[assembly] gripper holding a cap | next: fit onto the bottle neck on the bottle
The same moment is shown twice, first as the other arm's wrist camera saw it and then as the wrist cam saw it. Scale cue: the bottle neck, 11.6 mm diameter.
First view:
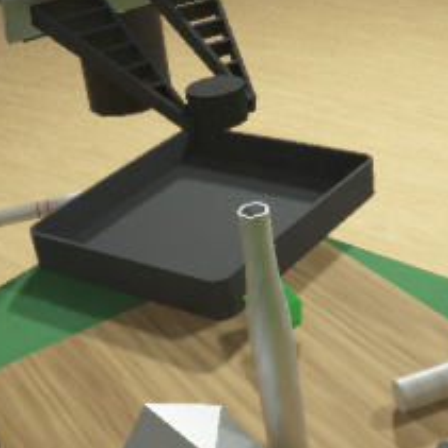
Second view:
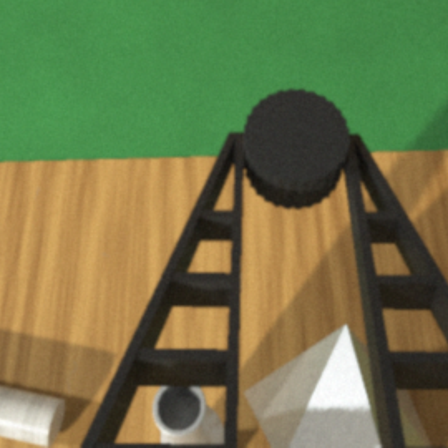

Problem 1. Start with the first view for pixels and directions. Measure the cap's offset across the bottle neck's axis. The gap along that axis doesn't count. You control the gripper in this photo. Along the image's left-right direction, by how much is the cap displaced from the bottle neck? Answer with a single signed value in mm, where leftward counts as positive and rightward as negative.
+7.1 mm
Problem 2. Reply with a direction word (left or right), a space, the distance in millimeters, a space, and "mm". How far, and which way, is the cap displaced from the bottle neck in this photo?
left 7.1 mm
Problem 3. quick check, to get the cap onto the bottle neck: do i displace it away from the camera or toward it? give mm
away from the camera, 38.9 mm
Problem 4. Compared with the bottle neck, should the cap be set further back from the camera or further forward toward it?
Further back
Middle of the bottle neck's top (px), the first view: (253, 210)
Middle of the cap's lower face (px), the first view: (219, 120)
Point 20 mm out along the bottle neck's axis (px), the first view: (246, 160)
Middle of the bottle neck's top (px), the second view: (179, 406)
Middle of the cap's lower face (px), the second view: (292, 163)
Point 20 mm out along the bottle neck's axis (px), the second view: (171, 388)
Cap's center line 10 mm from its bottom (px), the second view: (296, 137)
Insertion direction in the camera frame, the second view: [-0.01, 0.57, 0.82]
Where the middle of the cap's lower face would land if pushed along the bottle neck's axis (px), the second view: (280, 260)
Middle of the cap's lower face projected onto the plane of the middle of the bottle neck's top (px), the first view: (240, 266)
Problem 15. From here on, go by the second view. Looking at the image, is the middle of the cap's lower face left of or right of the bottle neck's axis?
Right
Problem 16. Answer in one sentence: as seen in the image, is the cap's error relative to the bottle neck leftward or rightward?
Its error is rightward.
